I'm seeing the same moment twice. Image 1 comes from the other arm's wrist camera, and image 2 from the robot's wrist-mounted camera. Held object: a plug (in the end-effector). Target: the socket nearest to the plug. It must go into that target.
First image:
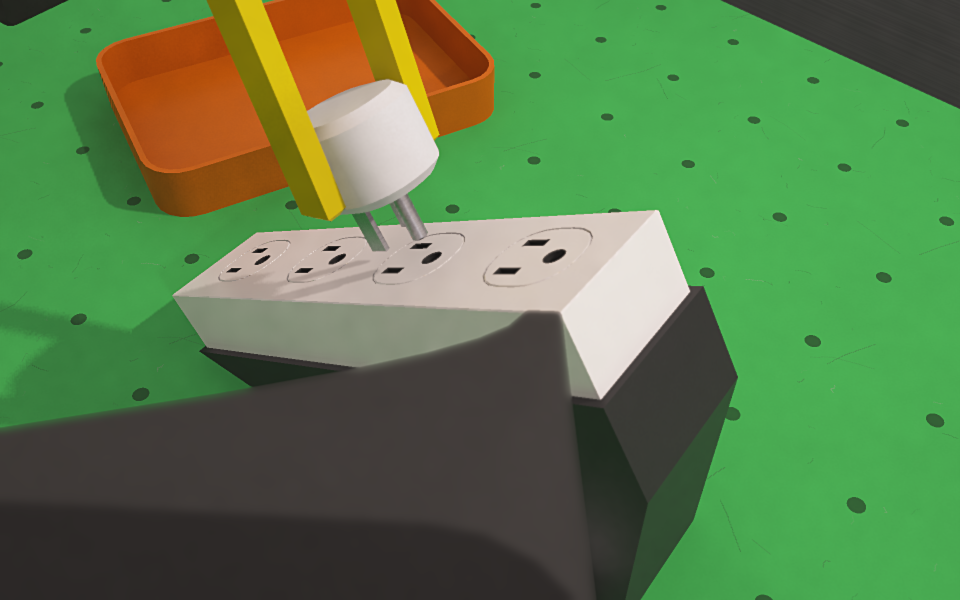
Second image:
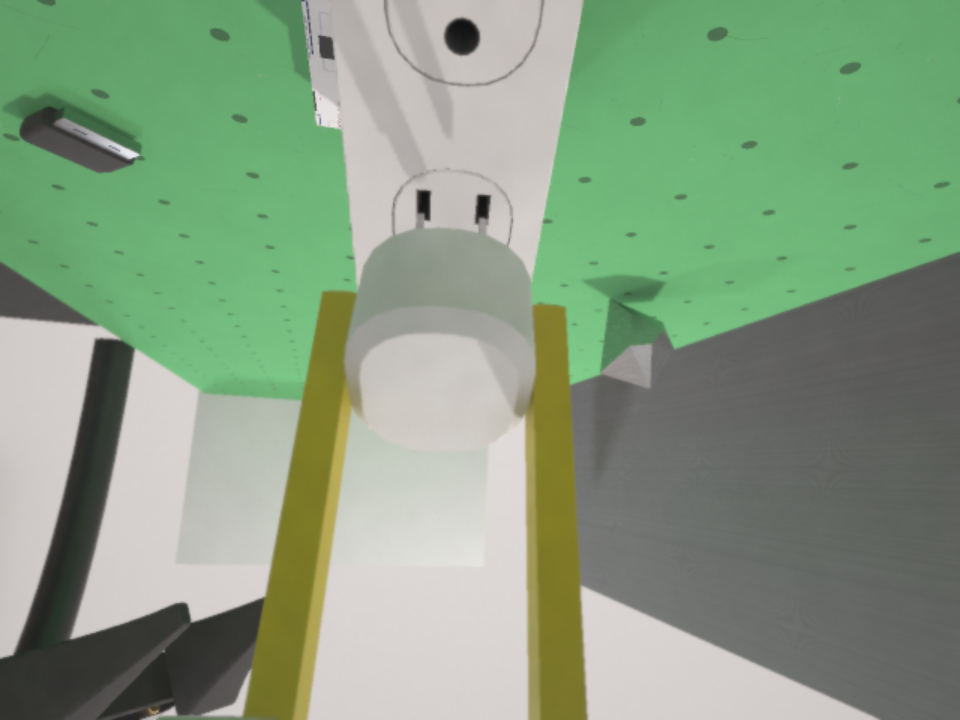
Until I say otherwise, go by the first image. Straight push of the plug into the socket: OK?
Yes. It's lined up and straight, so guide it straight in.
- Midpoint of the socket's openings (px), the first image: x=418, y=258
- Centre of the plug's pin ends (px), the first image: x=407, y=237
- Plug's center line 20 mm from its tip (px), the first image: x=374, y=176
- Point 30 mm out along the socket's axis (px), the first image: x=369, y=165
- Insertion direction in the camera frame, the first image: [0.41, 0.81, 0.41]
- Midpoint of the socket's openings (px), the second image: x=452, y=227
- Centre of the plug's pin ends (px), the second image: x=450, y=247
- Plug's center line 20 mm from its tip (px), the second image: x=445, y=312
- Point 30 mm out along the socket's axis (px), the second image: x=445, y=323
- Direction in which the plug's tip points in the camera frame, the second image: [0.00, -0.75, 0.66]
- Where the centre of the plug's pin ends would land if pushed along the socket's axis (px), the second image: x=451, y=227
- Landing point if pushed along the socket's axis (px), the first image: x=418, y=258
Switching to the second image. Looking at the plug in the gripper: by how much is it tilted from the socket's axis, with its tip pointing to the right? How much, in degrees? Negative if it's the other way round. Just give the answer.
0
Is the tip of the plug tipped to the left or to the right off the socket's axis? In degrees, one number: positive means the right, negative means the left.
0
